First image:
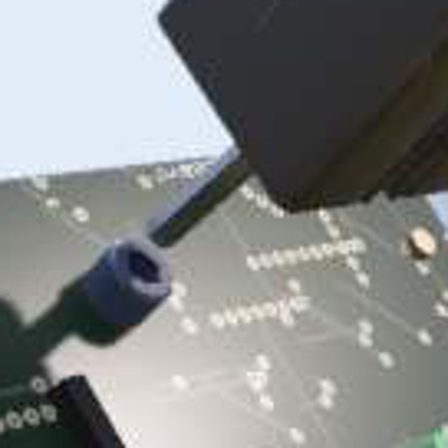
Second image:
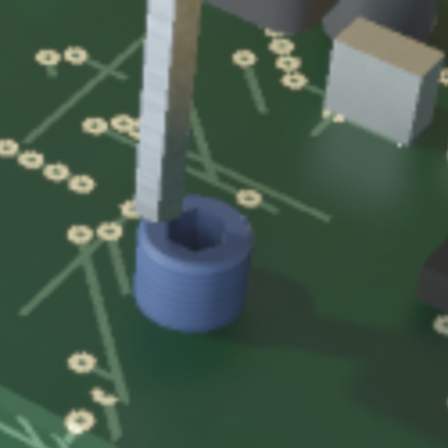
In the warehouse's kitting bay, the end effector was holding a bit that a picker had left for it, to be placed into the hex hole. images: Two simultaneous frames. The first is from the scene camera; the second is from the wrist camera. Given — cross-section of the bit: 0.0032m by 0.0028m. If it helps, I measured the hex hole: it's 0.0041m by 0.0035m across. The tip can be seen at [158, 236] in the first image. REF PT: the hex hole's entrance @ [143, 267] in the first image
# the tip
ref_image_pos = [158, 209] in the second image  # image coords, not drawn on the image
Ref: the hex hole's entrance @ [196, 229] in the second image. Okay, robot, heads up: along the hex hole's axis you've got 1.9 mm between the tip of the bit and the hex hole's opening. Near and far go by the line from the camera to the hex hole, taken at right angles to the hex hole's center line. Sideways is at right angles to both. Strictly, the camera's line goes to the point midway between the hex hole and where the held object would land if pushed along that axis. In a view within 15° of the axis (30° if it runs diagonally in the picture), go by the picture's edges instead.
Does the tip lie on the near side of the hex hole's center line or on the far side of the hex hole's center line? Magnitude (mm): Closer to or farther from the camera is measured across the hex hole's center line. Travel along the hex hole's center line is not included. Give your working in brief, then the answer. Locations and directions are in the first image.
The first image: tip at [158, 236], hex hole at [143, 267]
The second image: tip at [158, 209], hex hole at [196, 229]
Let g be the gap along the axis, d the offset away from the first image's camera, and s the offset to the right in the first image
s ≈ -1.1 mm
In the first image it looks 2.9 mm out along the axis: 0.79 g + 0.61 d = 2.9
In the second image it looks -2.3 mm across the axis (right is positive): -0.99 d + 0.1 s = -2.3
Solving: g = 2.0 mm, d = 2.2 mm
=> far side, 2.2 mm
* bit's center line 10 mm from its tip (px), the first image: [225, 175]
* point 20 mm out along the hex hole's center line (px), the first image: [275, 135]
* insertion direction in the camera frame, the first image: [-0.62, 0.54, 0.57]
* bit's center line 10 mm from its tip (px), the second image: [170, 55]
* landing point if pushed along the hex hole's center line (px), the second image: [156, 235]
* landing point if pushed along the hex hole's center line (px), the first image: [146, 248]
